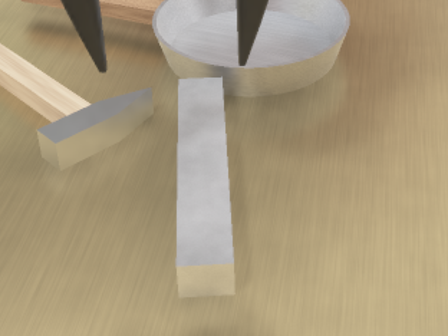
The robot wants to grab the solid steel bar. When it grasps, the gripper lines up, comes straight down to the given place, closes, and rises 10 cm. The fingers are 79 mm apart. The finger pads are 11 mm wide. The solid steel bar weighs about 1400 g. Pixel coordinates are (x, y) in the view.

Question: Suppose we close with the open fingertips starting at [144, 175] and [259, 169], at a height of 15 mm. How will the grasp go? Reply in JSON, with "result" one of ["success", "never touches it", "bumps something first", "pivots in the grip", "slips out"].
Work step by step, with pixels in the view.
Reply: Way in: clear.
The fingers overlap it by 11 mm from their tips.
Width at the pads: 33 mm
Once gripped, the pads press on it head-on.
Weight: about 1400 g
Center of mass: [203, 173], 1 mm horizontally from the middle of where it's gripped
The pads can hold that.
Answer: {"result": "success"}
